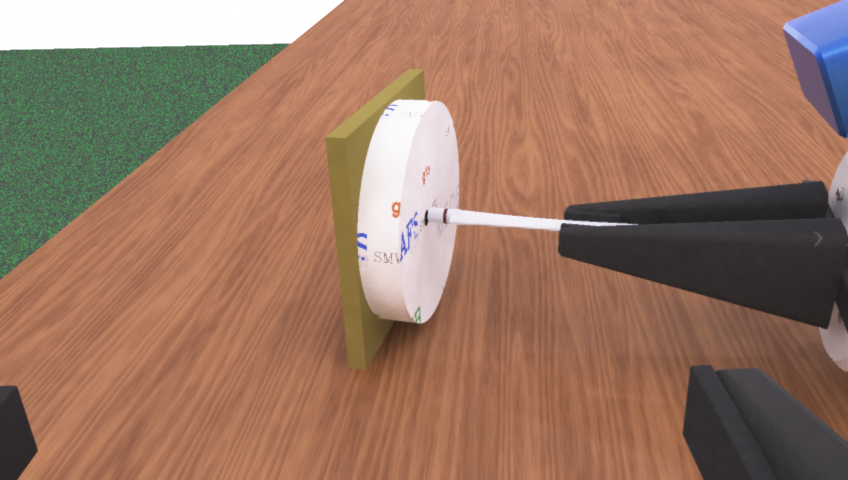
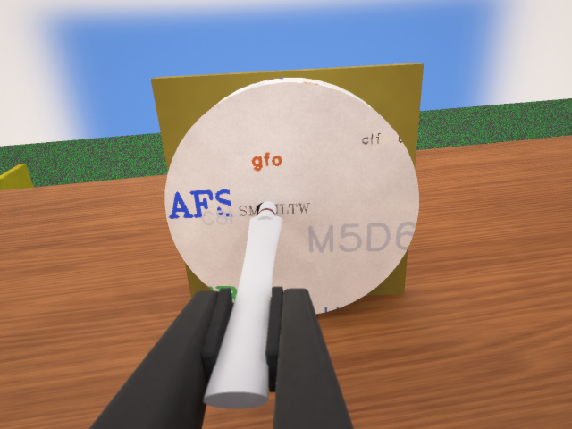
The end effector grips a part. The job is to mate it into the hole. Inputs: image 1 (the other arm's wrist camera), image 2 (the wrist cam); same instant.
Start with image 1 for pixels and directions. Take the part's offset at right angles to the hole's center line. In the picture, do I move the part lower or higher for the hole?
Move it lower in the picture.
